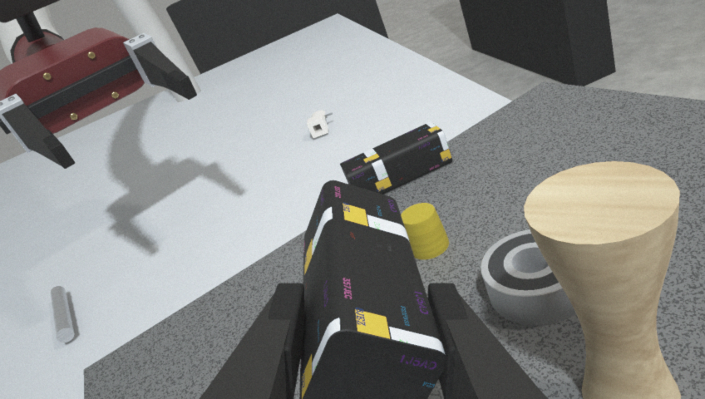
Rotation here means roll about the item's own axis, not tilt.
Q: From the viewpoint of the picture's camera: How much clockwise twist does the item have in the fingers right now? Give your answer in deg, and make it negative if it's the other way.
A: +20
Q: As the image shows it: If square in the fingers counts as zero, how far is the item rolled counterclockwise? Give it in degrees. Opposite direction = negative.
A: -20
